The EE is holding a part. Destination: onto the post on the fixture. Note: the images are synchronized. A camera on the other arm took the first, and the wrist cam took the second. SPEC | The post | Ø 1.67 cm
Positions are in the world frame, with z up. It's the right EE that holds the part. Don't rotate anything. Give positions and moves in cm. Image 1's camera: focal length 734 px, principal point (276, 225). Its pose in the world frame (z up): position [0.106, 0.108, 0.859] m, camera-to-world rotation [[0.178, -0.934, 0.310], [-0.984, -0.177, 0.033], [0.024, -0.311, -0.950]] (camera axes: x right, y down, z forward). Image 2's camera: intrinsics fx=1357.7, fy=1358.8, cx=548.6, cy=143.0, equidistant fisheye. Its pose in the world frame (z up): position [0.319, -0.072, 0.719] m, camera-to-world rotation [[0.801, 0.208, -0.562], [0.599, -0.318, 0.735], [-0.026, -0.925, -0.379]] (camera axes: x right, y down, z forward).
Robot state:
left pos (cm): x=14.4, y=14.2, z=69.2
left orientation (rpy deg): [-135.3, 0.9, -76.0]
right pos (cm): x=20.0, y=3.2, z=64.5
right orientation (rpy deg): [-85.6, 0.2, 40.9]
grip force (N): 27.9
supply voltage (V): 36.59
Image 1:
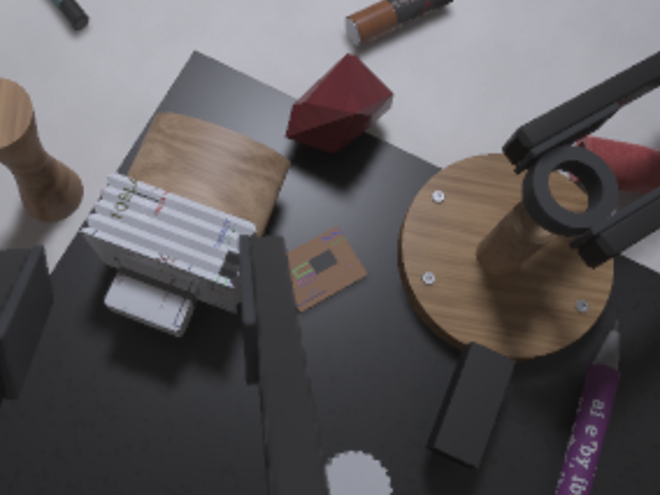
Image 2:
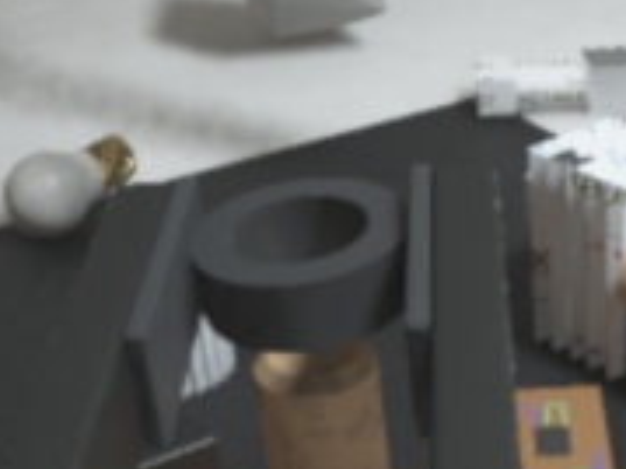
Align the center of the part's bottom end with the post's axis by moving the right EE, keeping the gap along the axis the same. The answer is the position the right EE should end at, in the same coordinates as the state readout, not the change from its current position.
x=19.6, y=3.5, z=64.5
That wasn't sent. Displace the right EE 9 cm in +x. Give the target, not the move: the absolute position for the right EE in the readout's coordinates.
x=29.0, y=3.2, z=64.5
